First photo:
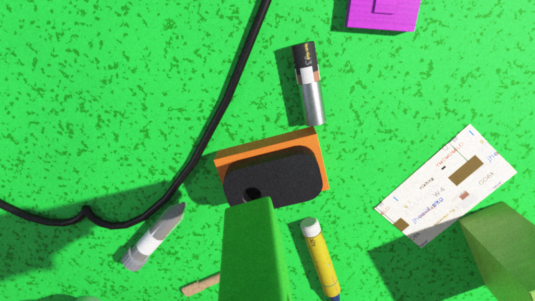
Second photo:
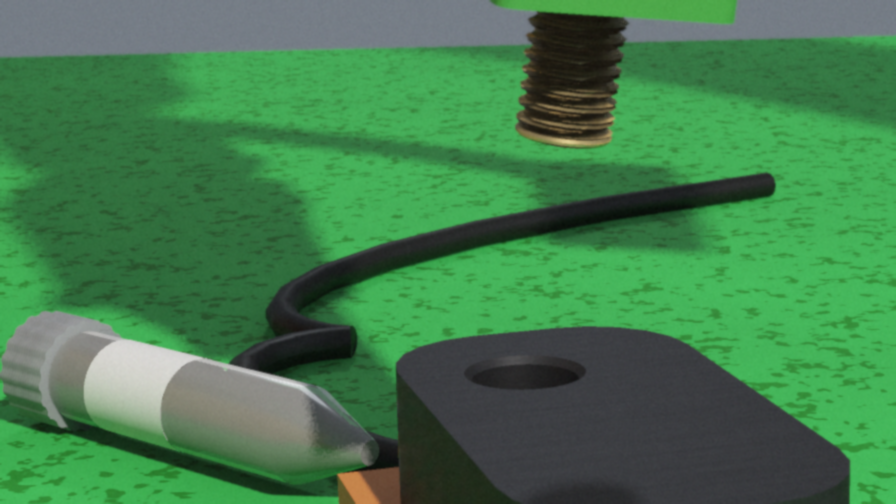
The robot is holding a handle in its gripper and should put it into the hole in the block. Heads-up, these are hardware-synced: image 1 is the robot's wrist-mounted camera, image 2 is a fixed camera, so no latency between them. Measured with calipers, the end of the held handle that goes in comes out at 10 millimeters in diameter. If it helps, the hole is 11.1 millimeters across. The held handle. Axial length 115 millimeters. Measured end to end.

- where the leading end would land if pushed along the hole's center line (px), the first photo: (255, 190)
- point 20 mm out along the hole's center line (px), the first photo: (249, 213)

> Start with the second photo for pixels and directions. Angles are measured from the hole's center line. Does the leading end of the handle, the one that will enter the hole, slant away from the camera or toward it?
away
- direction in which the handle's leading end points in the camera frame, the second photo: [-0.11, 0.95, 0.30]
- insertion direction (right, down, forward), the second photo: [0.03, 0.97, 0.22]
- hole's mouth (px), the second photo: (524, 372)

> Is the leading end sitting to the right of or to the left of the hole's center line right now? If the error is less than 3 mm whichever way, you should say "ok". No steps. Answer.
right

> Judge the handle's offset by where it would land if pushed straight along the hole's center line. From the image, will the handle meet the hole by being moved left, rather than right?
Yes
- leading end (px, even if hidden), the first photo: (252, 211)
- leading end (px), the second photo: (562, 136)
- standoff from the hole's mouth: 25 mm
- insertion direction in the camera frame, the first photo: [0.01, -0.36, 0.93]
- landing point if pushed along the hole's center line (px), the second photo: (566, 376)
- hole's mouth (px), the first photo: (251, 196)

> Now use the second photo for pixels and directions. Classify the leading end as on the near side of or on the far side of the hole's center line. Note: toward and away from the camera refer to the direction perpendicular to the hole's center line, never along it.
near side

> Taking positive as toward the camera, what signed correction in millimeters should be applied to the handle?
-2 mm
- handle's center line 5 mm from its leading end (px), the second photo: (569, 87)

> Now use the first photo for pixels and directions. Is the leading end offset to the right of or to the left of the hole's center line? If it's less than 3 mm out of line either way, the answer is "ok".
ok

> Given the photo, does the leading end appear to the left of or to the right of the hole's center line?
right
